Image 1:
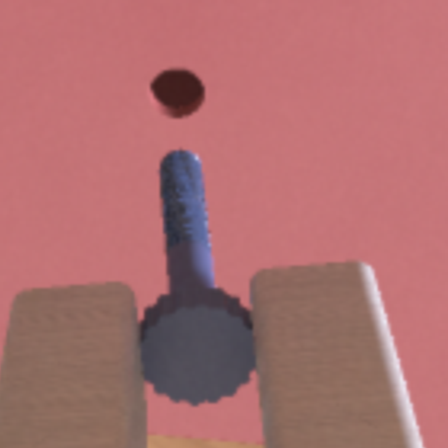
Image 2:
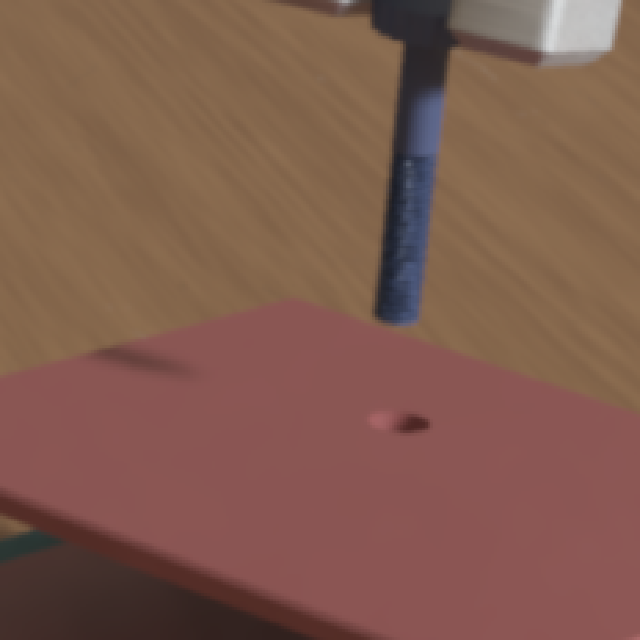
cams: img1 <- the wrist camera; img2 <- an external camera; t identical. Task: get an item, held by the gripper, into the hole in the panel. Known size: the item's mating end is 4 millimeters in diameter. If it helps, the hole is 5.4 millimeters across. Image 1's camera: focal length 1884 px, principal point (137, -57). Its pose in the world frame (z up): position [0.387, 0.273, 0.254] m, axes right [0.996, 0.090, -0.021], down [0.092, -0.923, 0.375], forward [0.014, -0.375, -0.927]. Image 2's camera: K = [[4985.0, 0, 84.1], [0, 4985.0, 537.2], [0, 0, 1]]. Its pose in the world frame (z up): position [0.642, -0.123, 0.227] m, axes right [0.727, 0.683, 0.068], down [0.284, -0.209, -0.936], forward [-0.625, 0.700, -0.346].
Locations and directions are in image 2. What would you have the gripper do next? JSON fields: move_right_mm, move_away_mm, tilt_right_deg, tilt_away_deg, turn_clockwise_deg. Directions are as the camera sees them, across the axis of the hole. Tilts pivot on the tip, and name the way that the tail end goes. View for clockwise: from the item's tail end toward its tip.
{"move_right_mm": 1.1, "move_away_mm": 2.3, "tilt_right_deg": -1, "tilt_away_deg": 4, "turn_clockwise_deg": 0}
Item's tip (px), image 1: (180, 167)
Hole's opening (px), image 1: (177, 93)
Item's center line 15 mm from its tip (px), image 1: (189, 260)
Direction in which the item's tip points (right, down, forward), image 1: [-0.03, -0.42, 0.91]
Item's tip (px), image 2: (395, 317)
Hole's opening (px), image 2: (399, 422)
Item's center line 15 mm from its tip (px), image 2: (414, 148)
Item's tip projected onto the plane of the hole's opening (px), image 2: (385, 429)
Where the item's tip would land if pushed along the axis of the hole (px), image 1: (180, 117)
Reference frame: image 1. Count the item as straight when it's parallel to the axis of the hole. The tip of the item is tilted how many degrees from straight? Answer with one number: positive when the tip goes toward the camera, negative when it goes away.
+3°
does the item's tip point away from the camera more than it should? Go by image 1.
no
